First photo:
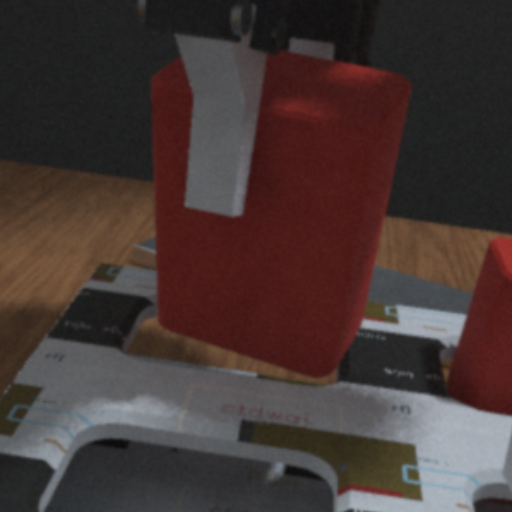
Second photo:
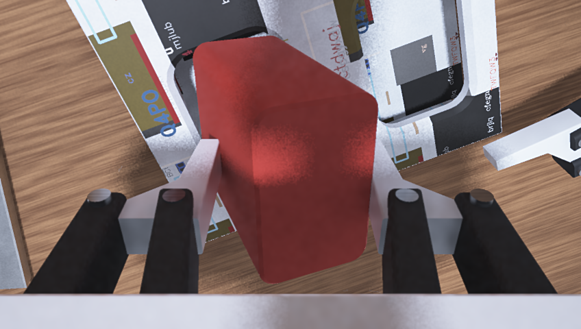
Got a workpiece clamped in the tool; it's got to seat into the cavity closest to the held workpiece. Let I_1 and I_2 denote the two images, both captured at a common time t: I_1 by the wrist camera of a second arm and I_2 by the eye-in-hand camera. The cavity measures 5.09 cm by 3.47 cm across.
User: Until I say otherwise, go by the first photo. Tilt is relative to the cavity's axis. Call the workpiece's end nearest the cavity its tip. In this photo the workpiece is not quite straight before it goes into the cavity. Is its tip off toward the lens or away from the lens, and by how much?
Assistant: Away from the lens, 11°
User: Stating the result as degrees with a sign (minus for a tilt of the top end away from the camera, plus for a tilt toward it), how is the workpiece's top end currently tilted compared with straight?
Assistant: +11°
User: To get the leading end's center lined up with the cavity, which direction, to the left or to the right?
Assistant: left
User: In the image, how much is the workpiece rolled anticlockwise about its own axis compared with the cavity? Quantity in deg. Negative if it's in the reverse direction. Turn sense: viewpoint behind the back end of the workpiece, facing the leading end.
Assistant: -17
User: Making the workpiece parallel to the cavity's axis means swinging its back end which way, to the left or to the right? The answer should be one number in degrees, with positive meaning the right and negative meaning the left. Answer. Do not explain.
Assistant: 2
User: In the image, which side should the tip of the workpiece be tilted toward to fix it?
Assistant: Left
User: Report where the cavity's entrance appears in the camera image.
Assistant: (235,335)
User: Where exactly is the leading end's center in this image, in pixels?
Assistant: (260,322)
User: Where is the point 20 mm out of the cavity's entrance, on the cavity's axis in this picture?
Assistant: (245,255)
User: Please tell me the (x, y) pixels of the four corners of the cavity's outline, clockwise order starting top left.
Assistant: (147,293), (341,321), (340,386), (115,352)
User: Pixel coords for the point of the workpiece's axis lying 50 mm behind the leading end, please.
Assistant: (280,108)
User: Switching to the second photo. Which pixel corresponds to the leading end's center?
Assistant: (242,108)
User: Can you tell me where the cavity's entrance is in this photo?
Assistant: (247,117)
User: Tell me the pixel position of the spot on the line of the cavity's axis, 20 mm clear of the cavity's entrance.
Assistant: (255,145)
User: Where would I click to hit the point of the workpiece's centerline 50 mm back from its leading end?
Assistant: (307,184)
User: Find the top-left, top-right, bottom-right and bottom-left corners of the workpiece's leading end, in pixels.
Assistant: (193,45), (280,36), (282,160), (208,175)
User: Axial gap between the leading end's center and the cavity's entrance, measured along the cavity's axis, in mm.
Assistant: 4 mm
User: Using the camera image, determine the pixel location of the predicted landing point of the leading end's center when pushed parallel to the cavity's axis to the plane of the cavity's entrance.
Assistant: (241,103)
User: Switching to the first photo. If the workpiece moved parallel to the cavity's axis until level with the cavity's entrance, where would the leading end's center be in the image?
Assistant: (258,338)
